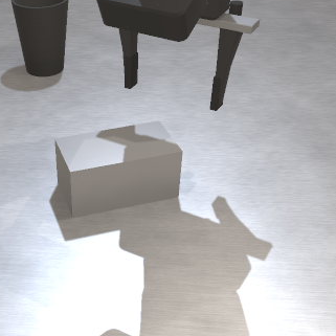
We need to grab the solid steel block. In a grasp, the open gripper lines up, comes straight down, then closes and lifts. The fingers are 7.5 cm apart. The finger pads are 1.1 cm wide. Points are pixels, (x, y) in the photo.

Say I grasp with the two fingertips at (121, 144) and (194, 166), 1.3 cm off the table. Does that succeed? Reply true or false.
false
